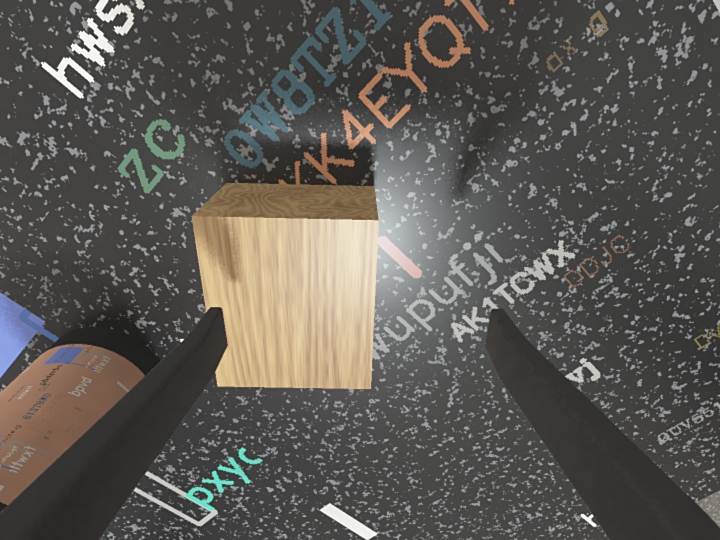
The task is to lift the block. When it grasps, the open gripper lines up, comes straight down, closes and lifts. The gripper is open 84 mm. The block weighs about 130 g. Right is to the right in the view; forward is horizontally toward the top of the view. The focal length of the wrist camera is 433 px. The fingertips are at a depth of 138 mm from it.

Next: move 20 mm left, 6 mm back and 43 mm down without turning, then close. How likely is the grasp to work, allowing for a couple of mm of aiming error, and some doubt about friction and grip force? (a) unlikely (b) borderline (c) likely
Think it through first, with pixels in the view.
Open fingertips: [206, 281] and [409, 282]
Their height above the table: 28 mm
Way in: clear.
The fingers overlap it by 17 mm from their tips.
Width at the pads: 64 mm
Once gripped, the pads press on it head-on.
Weight: about 130 g
Center of mass: [297, 284], 4 mm horizontally from the middle of where it's gripped
The pads can hold that.
Answer: c

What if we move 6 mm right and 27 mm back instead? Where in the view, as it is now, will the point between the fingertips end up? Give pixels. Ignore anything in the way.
[373, 393]
